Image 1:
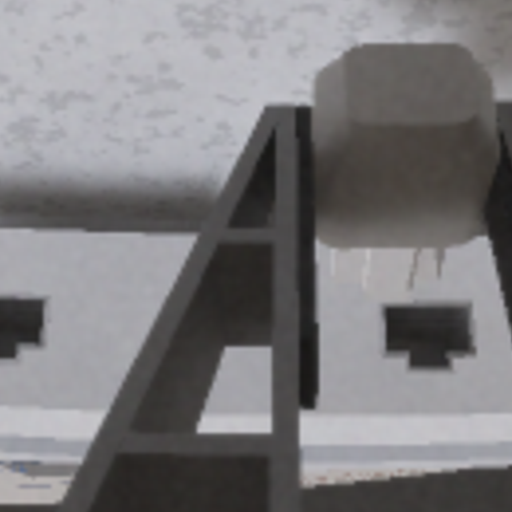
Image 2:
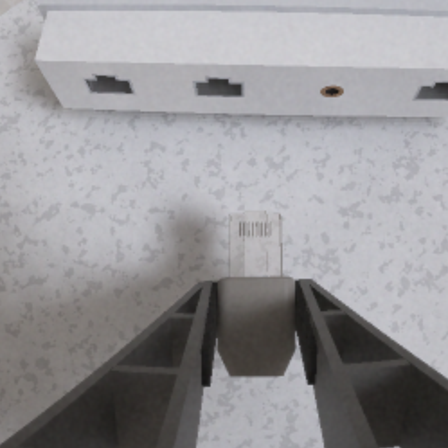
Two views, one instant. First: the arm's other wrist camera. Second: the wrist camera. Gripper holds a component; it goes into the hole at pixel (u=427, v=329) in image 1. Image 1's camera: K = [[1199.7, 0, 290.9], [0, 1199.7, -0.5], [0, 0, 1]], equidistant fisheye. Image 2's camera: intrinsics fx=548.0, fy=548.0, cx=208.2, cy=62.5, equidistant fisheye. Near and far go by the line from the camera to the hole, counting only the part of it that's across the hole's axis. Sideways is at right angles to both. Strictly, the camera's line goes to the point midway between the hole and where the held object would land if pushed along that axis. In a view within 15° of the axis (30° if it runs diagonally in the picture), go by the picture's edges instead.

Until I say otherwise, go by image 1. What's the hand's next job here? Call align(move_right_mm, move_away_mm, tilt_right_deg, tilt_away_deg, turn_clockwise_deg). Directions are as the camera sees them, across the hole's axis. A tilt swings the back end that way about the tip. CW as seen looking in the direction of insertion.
align(8.2, 7.4, 3, 0, 0)
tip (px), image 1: [384, 256]
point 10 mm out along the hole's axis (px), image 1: [438, 304]
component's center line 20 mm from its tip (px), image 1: [397, 173]
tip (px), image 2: [254, 216]
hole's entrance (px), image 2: [219, 89]
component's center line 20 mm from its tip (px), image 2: [256, 302]
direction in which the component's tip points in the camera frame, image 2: [0.01, -0.86, 0.52]
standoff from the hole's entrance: 35 mm
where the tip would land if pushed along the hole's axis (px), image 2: [258, 83]
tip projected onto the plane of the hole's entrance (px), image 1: [354, 355]
